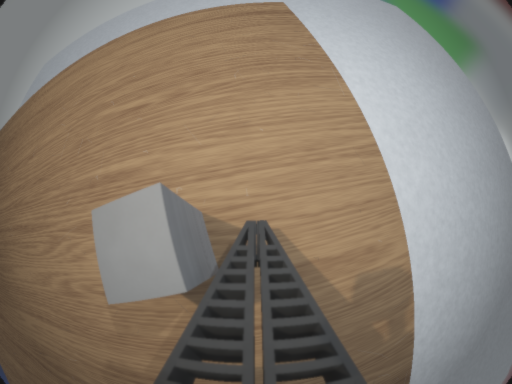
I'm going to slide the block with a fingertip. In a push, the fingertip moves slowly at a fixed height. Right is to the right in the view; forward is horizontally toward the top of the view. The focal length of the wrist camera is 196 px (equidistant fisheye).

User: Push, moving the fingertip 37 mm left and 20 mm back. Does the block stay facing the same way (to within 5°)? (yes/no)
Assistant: no

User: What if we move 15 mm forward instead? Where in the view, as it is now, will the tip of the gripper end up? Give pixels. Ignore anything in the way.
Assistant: [256, 201]

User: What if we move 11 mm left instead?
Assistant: [238, 224]

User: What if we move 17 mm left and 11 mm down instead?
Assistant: [231, 226]
